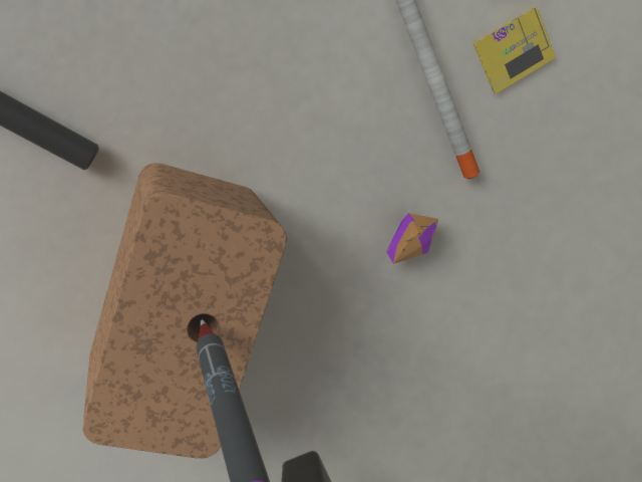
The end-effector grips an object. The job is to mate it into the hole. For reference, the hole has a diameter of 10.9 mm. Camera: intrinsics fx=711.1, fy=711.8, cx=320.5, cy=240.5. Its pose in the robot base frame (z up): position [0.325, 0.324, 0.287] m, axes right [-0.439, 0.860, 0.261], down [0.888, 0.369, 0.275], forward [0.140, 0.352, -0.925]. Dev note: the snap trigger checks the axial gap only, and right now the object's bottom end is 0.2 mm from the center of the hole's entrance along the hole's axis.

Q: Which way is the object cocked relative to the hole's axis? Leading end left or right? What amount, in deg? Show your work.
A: Leading end at [202, 321]
50 mm back along its center line: [224, 396]
If it were straight, that would be at [221, 389]
The difference has a component of 1.2 px right
At about 3.64 px/mm, that's 1.2 / 3.64 = 0.3 mm
Its tail end leans asin(0.3 / 50) = 0° that way
Answer: 0°
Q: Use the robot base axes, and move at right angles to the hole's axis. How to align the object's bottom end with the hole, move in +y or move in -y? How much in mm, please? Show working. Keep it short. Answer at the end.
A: Move right ≈ -0.3 mm, along [-0.62, 0.78, 0.00]
Move away from the camera ≈ 3.0 mm, along [0.78, 0.62, 0.00]
y: -0.3 × 0.78 + 3.0 × 0.62 = 1.6 mm
Answer: 1.6 mm +y
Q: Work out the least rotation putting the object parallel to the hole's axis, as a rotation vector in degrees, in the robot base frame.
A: [2, -2, 0]
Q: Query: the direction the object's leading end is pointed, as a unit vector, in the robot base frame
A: [-0.03, -0.04, -1.00]
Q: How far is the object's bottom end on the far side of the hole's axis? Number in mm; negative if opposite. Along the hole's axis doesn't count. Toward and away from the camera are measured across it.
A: -3.0
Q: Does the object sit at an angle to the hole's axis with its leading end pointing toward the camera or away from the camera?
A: toward
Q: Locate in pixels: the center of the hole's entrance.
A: [203, 328]
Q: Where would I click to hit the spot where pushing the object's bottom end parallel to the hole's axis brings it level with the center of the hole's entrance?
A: [202, 320]
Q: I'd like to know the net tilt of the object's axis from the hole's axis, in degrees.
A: 3
